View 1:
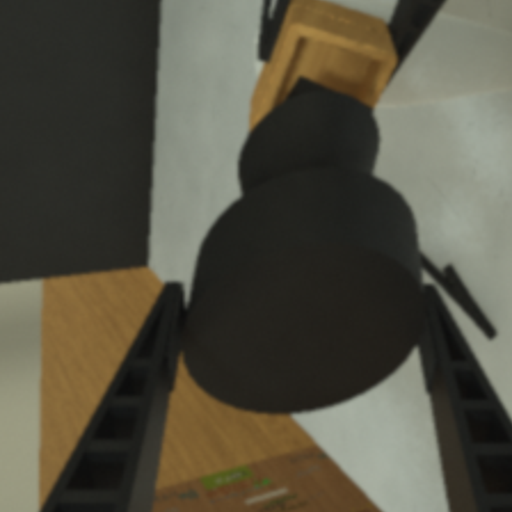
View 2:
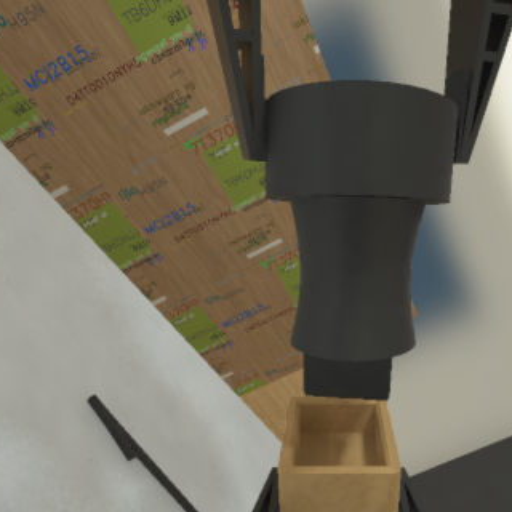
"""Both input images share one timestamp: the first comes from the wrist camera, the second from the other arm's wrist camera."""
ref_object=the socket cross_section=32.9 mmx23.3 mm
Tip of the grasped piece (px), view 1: (308, 130)
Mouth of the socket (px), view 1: (320, 103)
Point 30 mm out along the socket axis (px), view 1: (326, 165)
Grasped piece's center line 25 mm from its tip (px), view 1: (305, 198)
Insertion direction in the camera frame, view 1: [-0.02, -0.56, 0.83]
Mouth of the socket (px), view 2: (338, 429)
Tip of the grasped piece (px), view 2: (351, 380)
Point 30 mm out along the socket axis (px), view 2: (339, 325)
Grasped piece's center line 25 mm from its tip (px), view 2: (355, 285)
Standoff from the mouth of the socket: 14.1 mm
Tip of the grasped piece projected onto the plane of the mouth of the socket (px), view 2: (351, 426)
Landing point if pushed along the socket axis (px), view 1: (306, 103)

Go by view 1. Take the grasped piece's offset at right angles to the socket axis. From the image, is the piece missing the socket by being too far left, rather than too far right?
Yes

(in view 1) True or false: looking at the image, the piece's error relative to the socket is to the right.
False

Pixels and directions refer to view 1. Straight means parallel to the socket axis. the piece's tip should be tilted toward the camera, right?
no

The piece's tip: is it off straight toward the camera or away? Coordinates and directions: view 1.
Toward, by 7°.

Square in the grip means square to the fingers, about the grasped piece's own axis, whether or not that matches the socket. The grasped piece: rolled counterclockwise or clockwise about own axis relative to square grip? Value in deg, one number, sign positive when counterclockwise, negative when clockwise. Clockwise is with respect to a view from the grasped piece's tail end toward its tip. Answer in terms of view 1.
-26

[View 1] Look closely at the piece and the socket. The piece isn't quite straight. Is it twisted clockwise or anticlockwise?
clockwise

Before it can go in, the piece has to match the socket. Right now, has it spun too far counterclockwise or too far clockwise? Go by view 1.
clockwise

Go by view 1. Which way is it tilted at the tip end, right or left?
right

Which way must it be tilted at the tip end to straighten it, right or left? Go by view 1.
left

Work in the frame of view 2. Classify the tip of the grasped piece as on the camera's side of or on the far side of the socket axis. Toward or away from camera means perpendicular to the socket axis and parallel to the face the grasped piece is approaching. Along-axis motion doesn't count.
Far side

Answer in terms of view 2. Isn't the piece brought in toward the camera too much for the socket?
No
